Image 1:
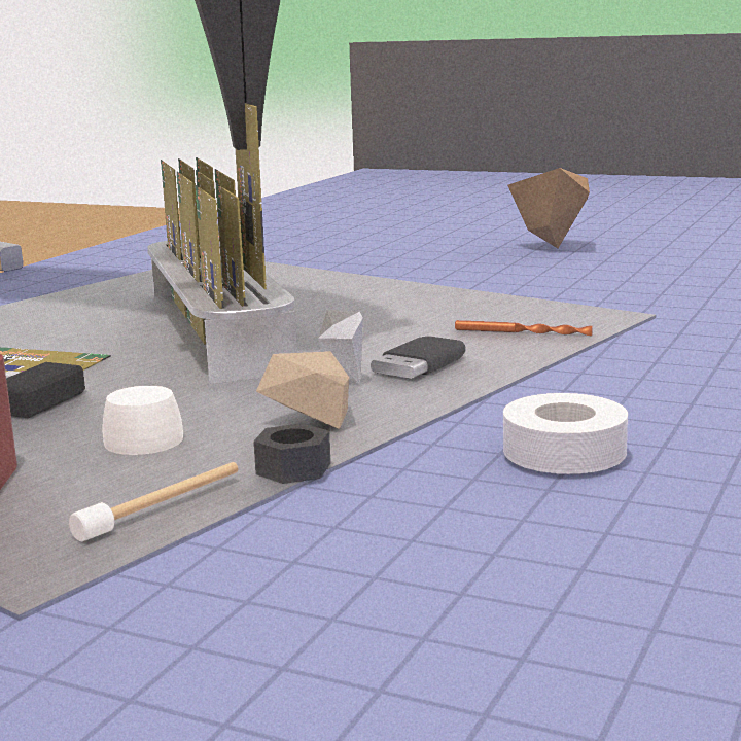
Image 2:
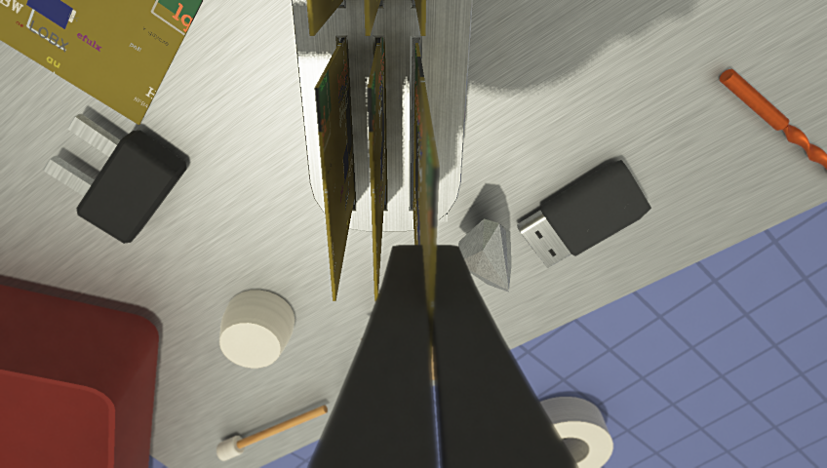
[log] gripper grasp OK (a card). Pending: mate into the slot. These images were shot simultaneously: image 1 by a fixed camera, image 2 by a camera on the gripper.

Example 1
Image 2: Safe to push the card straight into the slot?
Not yet. Shift the card 0.7 mm further from the camera. Then slide it straight in.
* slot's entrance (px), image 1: x=254, y=291
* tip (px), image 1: x=253, y=278
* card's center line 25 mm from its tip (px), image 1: x=251, y=229
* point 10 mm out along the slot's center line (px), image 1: x=253, y=272
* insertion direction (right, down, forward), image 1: [0.03, 0.96, 0.29]
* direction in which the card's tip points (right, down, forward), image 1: [0.03, 0.96, 0.29]
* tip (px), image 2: x=415, y=136
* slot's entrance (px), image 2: x=415, y=131
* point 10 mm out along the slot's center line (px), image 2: x=415, y=142
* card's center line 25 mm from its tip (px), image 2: x=418, y=170
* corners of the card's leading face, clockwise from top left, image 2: x=415, y=47, x=418, y=47, x=415, y=211, x=413, y=211
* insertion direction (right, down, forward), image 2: [0.00, -0.51, 0.86]
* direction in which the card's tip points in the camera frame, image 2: [-0.01, -0.52, 0.85]
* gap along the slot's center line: 6.7 mm
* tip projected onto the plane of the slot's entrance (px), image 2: x=415, y=129
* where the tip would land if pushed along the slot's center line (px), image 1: x=254, y=291
